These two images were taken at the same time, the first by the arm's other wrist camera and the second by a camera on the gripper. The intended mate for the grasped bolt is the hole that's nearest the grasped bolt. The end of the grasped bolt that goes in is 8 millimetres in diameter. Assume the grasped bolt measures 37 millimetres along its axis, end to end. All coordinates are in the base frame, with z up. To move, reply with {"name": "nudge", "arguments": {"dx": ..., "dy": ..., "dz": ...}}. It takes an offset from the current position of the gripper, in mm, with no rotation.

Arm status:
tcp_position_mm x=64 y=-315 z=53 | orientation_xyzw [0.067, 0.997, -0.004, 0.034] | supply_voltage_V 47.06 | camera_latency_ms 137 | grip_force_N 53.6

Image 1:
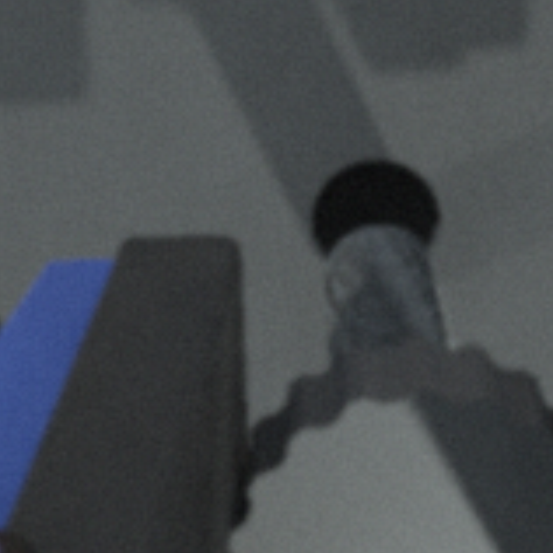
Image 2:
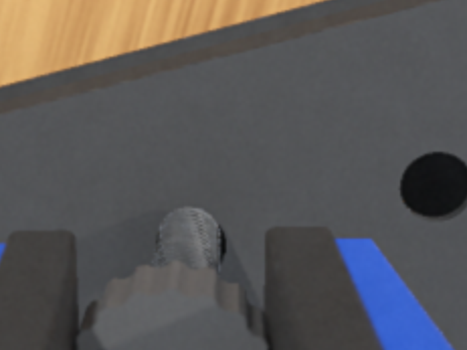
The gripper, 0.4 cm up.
{"name": "nudge", "arguments": {"dx": 0, "dy": 0, "dz": 4}}
